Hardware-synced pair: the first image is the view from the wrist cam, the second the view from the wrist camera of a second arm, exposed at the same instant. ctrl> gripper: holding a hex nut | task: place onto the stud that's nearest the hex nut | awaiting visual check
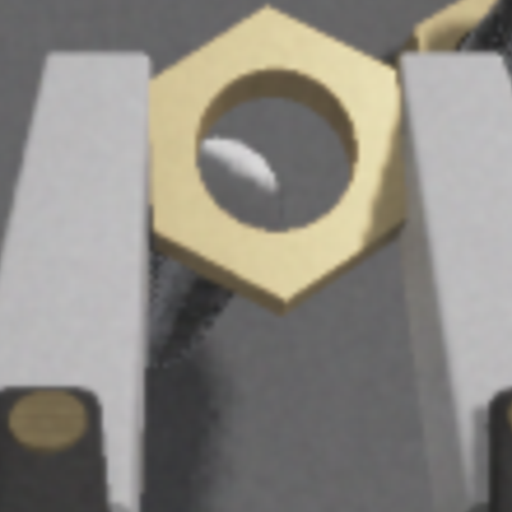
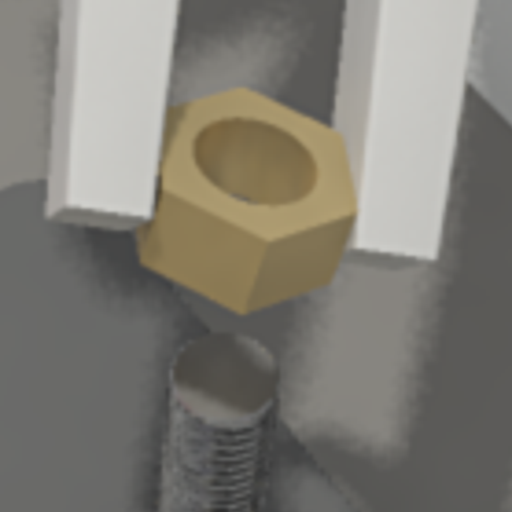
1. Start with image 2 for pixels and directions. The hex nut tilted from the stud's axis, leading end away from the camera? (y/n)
No
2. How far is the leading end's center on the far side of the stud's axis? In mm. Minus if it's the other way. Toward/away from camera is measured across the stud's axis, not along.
+3.8
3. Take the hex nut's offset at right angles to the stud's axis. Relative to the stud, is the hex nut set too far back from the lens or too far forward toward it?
Too far back from the lens, 3.8 mm.
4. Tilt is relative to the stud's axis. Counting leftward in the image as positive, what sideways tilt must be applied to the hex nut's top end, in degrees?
9°
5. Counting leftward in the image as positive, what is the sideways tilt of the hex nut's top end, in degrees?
-9°
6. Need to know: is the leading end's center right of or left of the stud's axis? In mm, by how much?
1.1 mm left
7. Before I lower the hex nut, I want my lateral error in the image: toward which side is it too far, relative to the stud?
The left.
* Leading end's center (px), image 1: (272, 174)
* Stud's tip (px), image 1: (220, 198)
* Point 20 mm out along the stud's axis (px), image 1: (267, 121)
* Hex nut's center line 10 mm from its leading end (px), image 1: (276, 149)
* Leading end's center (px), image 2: (229, 235)
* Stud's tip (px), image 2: (225, 375)
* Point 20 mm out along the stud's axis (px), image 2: (238, 256)
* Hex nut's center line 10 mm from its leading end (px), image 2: (255, 162)
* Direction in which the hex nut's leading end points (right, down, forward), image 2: [-0.22, 0.77, 0.60]
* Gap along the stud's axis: 18.4 mm
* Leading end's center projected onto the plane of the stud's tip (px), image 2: (217, 344)
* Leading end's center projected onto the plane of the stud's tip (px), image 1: (228, 241)
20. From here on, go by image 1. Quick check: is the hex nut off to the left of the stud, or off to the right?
It's off to the right.
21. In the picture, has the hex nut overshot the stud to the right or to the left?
It has overshot to the right.
